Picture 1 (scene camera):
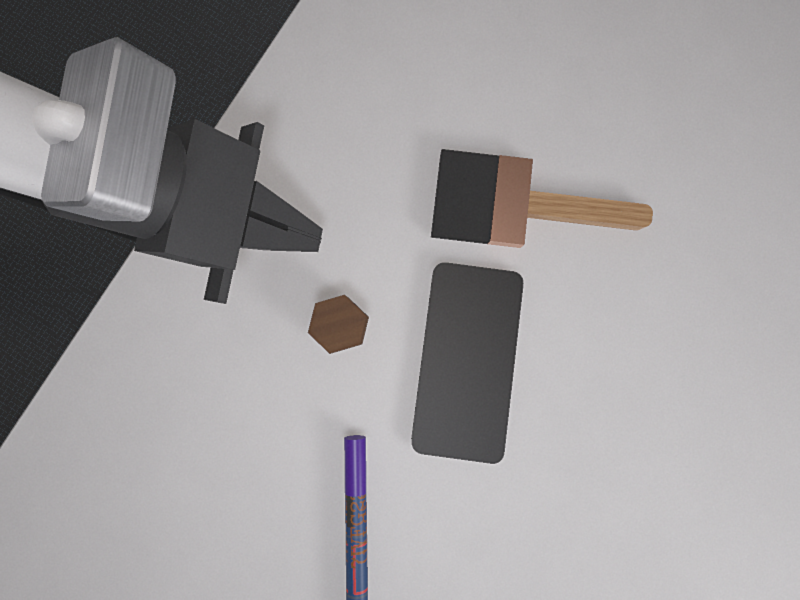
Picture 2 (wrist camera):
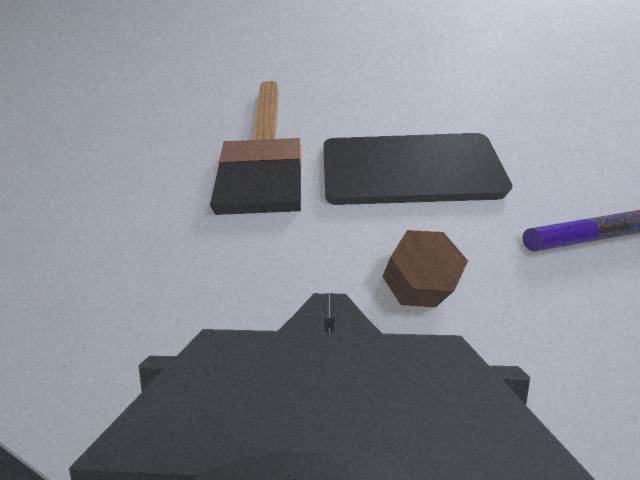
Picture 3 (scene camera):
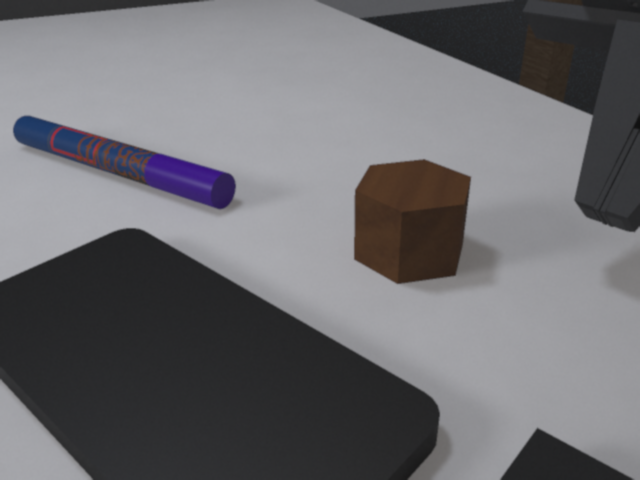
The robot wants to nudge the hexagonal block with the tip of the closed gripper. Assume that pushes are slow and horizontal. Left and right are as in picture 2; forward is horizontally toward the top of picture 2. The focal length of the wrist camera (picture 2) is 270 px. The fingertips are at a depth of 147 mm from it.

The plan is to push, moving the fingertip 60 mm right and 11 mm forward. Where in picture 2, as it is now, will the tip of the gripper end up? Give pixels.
[436, 287]

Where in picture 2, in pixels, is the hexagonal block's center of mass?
[421, 269]

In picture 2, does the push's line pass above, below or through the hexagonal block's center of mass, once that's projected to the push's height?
Below it

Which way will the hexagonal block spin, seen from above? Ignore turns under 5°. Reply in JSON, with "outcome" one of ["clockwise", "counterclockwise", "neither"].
{"outcome": "counterclockwise"}

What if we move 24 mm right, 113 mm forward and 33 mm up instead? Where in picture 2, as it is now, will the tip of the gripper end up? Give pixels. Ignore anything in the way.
[363, 121]

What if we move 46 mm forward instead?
[328, 236]

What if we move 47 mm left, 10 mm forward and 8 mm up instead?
[242, 285]
